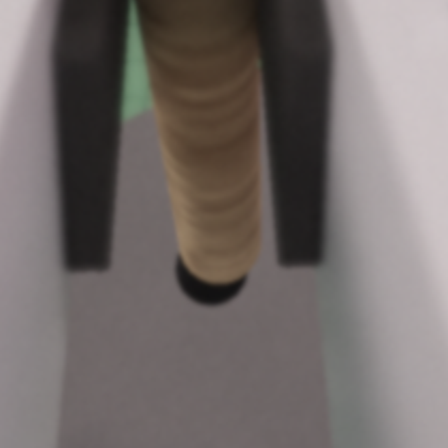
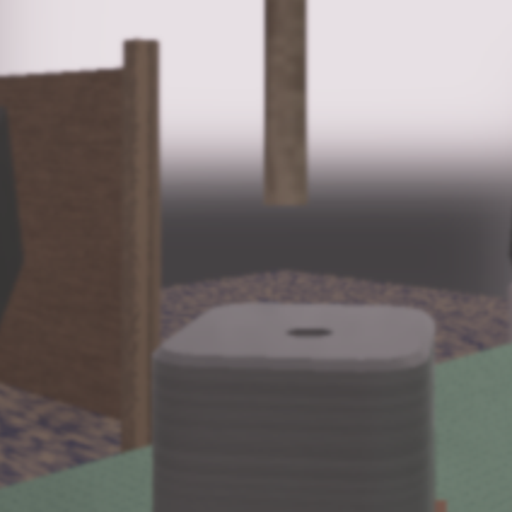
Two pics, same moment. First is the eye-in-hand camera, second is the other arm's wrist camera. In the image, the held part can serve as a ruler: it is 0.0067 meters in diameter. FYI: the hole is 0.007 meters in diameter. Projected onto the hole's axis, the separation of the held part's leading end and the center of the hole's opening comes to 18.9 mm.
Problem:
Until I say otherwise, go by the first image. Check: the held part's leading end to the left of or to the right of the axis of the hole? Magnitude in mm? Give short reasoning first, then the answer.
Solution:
Tip at (220, 240), hole at (211, 267)
Gap along the axis ≈ 18.9 mm
Pushed straight in, it lands at (221, 307)
Its miss has a component of 8.6 px to the right
Scale that way ≈ 10.61 px/mm
Offset = 8.6 / 10.61 = 0.8 mm
=> 0.8 mm right
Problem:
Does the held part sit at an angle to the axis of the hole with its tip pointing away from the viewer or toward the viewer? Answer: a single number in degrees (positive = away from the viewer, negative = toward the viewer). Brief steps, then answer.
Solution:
If it were straight, the held part would be seen about 18° from end-on
It's seen about 17° from end-on
Its top leans 18 - 17 = 1° toward the viewer, so its tip points away from the viewer
=> 1
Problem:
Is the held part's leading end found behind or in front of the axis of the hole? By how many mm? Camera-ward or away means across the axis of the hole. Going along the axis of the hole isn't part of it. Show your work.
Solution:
The first image: tip at (220, 240), hole at (211, 267)
The second image: tip at (285, 204), hole at (309, 332)
Let g be the gap along the axis, d the offset away from the first image's camera, and s the offset to the right in the first image
s ≈ 0.8 mm
In the first image it looks 2.1 mm out along the axis: 0.29 g + 0.96 d - 0.01 s = 2.1
In the second image it looks 18.8 mm out along the axis: 0.98 g - 0.11 d - 0.16 s = 18.8
Solving: g = 18.9 mm, d = -3.5 mm
=> 3.5 mm in front
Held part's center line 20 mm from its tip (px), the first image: (211, 148)
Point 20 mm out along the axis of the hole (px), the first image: (209, 191)
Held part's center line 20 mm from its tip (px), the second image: (285, 71)
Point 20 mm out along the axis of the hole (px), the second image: (308, 197)
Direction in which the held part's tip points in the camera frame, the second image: [0.00, 1.00, -0.07]
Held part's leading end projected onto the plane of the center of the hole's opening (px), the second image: (286, 330)
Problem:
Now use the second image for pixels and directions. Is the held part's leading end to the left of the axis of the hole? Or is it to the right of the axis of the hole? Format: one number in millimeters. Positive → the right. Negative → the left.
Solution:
-3.4
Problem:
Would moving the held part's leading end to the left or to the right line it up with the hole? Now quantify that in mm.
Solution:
3.4 mm right
